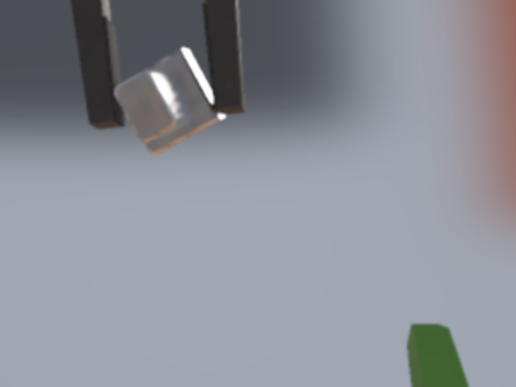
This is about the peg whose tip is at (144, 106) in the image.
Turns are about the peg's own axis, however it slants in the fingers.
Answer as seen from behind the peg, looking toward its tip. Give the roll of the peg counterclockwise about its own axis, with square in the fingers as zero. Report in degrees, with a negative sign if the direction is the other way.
-22

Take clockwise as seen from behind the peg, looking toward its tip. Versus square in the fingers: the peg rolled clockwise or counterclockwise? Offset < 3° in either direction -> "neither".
Clockwise
